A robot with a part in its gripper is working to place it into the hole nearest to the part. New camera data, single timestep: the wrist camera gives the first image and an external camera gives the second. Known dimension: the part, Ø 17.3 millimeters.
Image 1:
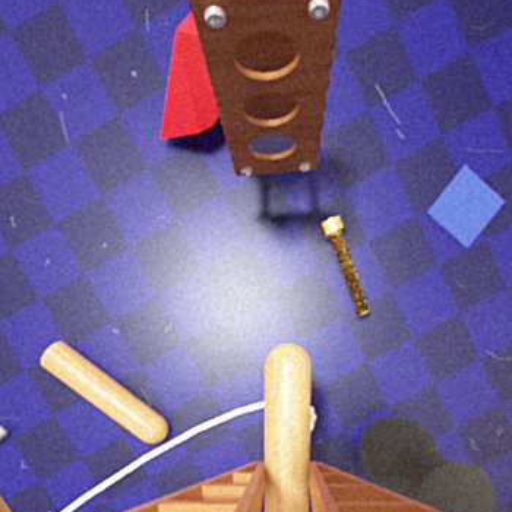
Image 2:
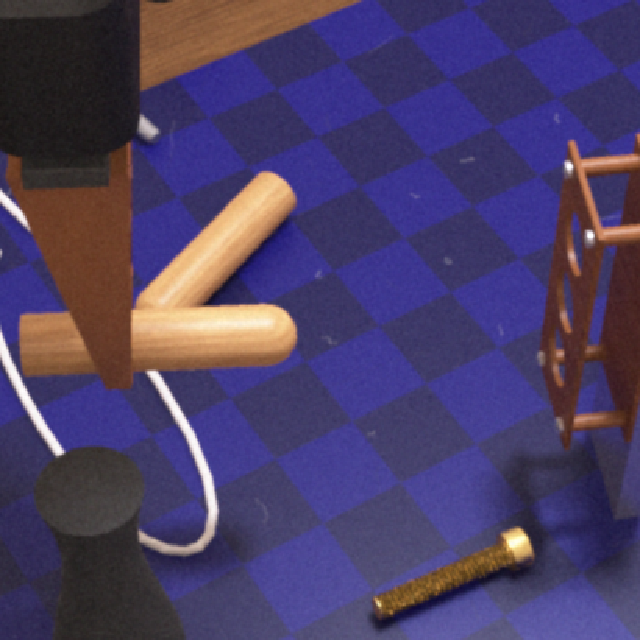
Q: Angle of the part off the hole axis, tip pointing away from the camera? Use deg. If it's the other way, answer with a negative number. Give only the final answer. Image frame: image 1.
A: 0

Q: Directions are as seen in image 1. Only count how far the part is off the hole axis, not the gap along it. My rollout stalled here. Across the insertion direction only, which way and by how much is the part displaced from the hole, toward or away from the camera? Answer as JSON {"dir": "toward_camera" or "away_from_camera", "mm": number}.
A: {"dir": "away_from_camera", "mm": 1.8}

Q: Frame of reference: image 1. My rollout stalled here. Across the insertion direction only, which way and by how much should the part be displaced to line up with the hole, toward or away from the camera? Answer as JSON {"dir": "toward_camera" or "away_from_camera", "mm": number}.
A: {"dir": "toward_camera", "mm": 1.8}

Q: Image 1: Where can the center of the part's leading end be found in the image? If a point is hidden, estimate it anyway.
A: x=288, y=343

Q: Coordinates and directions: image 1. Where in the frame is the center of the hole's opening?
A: x=270, y=110

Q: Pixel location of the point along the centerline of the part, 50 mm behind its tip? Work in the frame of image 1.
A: x=287, y=474

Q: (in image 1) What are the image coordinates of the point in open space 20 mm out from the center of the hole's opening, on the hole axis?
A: x=275, y=174

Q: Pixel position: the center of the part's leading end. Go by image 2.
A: x=296, y=334

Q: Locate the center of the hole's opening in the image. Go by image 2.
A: x=565, y=300

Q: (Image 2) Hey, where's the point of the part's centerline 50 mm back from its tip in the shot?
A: x=115, y=341

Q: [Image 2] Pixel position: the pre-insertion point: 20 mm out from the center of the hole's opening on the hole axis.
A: x=496, y=308

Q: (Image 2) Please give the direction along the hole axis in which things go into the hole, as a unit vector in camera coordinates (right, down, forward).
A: [0.98, -0.12, 0.13]

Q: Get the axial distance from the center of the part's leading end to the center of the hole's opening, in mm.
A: 77.0 mm

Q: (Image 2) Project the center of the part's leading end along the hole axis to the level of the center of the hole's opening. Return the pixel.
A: x=564, y=303

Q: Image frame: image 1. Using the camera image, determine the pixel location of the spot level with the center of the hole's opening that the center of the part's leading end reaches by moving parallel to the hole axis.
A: x=269, y=113

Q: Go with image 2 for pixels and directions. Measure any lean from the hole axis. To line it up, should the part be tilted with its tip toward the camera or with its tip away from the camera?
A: Tilt it 3° with its tip away from the camera.
